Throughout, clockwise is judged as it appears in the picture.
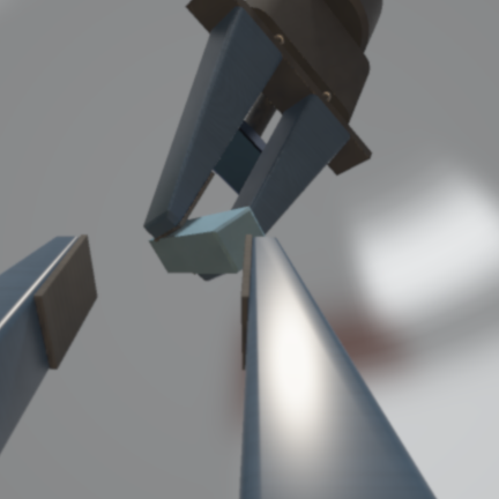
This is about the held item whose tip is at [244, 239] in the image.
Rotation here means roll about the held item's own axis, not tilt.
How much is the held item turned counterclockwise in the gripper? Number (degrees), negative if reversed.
-19
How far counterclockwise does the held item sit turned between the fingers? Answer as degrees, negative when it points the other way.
-19
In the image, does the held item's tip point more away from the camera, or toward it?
Toward
